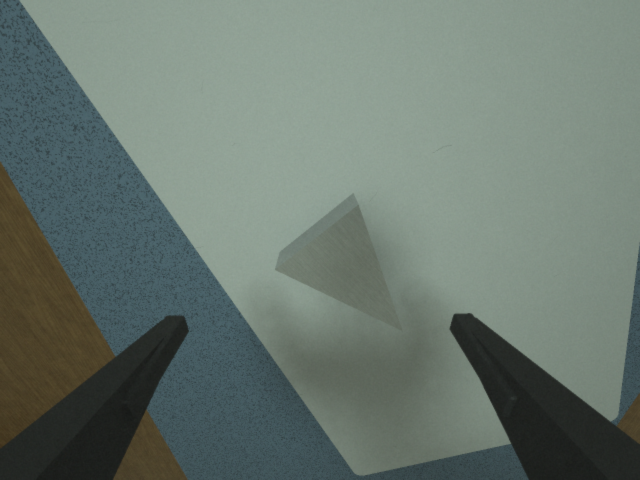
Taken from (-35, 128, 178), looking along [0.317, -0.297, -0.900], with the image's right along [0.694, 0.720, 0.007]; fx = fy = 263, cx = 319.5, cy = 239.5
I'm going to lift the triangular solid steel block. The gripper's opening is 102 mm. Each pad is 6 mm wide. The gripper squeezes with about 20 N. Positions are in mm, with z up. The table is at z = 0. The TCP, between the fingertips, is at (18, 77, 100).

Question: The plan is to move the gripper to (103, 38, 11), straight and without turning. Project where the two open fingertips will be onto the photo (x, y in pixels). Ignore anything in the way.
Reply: (294, 327) and (416, 326)

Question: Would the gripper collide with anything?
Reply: No

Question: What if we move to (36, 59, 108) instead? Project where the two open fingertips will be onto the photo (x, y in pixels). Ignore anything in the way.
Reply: (190, 387) and (443, 385)

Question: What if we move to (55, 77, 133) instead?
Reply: (241, 463) and (561, 460)

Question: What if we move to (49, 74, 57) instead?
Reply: (263, 303) and (440, 301)

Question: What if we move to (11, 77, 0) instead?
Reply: (241, 218) and (383, 217)

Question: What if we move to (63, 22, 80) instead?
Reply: (215, 393) and (393, 391)

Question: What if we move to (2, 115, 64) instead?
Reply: (241, 202) and (468, 200)

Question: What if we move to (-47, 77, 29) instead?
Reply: (145, 167) and (330, 166)

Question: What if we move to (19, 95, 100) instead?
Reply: (218, 299) and (494, 297)
